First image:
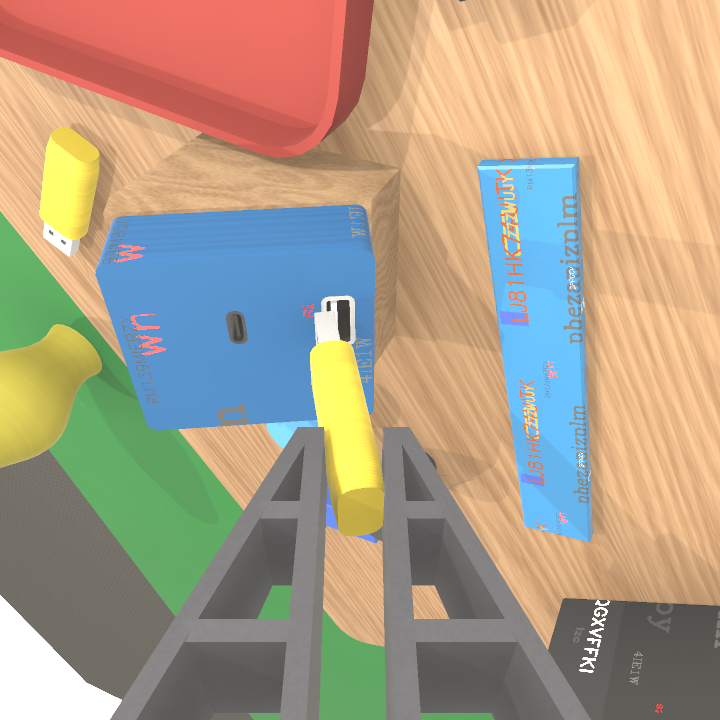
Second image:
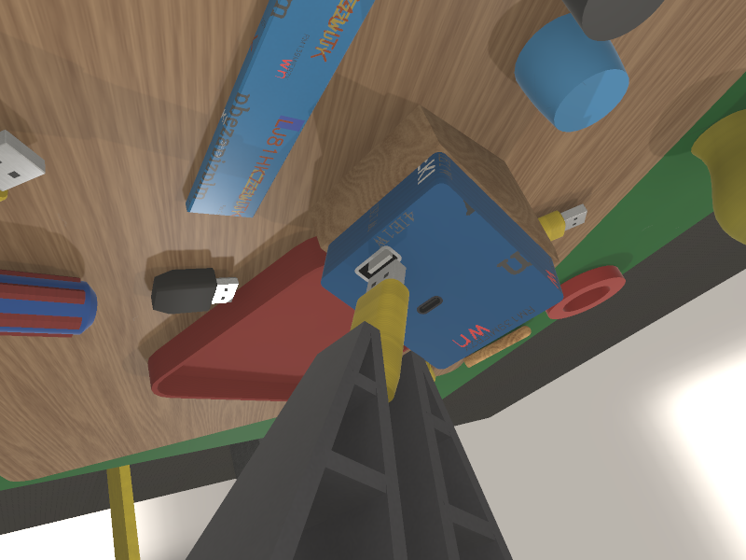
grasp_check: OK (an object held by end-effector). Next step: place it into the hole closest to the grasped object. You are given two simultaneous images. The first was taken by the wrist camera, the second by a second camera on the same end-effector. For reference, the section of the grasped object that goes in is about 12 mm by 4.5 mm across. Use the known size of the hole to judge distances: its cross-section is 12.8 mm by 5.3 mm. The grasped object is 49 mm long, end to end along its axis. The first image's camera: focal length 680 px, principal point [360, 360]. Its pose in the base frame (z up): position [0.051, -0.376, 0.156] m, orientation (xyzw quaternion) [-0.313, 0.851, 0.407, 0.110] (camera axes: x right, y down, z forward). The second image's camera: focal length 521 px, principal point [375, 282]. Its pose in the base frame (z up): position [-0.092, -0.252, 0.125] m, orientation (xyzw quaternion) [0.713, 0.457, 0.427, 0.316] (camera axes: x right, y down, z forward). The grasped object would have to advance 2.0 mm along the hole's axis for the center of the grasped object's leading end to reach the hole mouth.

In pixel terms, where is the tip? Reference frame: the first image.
[324, 331]
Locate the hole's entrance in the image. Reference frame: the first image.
[338, 321]
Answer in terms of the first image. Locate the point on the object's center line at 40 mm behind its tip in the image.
[352, 470]
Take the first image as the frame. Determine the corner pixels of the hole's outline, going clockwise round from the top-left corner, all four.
[326, 300], [349, 299], [350, 341], [328, 342]
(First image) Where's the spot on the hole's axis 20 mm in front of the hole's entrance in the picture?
[344, 383]
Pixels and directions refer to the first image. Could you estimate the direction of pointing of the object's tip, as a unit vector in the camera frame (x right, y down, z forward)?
[-0.17, -0.68, 0.71]
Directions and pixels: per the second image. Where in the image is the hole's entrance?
[377, 264]
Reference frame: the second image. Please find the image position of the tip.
[387, 273]
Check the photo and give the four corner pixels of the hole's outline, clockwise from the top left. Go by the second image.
[357, 270], [386, 248], [398, 258], [369, 280]
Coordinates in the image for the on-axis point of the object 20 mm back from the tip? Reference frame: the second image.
[379, 316]
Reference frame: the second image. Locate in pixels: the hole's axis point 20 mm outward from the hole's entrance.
[373, 309]
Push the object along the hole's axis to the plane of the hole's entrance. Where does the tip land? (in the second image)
[387, 269]
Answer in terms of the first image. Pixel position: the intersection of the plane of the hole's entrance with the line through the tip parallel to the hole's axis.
[324, 325]
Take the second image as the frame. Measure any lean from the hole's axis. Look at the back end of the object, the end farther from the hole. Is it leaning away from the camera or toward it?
Toward it
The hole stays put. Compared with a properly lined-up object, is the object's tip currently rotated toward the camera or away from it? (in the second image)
The tip is rotated 3° away from the camera.
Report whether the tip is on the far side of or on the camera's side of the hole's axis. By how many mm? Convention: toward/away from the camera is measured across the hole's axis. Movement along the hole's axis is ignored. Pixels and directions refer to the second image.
far side, 1.5 mm
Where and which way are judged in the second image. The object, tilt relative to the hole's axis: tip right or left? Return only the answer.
right
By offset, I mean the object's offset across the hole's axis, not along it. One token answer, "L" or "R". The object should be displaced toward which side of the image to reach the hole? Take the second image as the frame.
L
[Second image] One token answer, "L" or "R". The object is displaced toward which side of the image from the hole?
R
